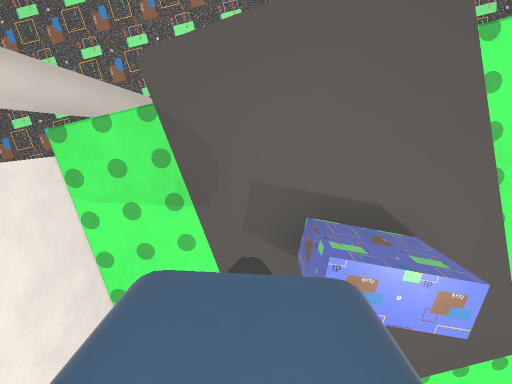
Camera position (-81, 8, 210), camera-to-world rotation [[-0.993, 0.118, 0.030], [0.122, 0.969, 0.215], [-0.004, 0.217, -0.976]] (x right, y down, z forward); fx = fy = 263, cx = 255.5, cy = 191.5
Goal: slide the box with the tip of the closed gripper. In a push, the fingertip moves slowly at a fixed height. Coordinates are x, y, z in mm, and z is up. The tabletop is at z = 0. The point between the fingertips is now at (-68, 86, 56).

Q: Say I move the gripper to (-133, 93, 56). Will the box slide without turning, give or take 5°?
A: No

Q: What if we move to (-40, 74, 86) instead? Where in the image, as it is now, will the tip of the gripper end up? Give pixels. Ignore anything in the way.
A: (193, 272)

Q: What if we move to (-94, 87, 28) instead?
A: (287, 240)

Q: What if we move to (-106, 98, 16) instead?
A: (301, 245)

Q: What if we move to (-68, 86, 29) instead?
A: (251, 243)

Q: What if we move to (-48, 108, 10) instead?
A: (231, 262)

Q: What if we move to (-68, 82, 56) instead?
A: (249, 255)

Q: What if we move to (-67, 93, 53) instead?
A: (251, 267)
